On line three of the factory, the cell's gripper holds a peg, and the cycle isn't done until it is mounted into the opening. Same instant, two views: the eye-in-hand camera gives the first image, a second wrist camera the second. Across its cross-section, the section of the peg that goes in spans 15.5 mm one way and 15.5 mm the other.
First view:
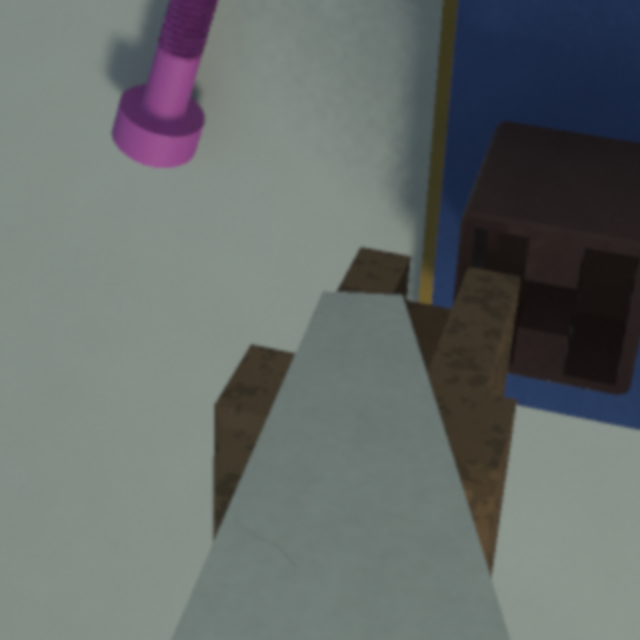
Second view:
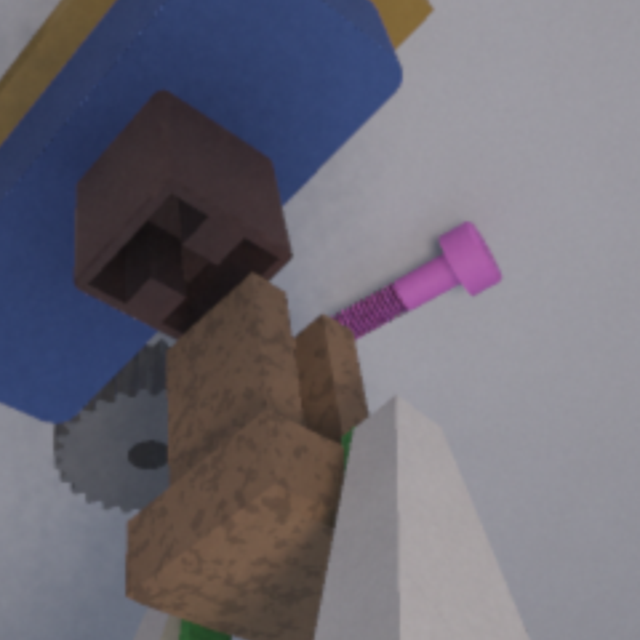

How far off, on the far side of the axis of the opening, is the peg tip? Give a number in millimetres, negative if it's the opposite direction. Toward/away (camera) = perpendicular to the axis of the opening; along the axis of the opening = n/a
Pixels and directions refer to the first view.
2.0
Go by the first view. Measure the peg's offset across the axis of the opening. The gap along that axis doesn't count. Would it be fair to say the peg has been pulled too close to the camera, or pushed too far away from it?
pushed
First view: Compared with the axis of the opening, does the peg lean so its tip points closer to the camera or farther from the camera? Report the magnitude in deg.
4° farther
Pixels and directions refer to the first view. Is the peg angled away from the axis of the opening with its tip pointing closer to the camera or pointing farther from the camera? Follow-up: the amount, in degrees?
4° farther
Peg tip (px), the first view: (432,329)
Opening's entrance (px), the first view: (546,308)
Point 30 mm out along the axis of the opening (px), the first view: (493,522)
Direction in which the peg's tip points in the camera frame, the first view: [0.26, -0.45, 0.85]
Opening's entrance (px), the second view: (184,271)
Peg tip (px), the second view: (260,340)
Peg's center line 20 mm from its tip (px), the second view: (274,480)
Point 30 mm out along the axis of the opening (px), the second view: (203,470)
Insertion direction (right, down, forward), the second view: [-0.14, -0.65, 0.75]
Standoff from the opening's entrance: 6.1 mm
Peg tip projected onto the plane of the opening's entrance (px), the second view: (254,306)
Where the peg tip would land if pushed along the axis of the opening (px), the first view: (445,293)
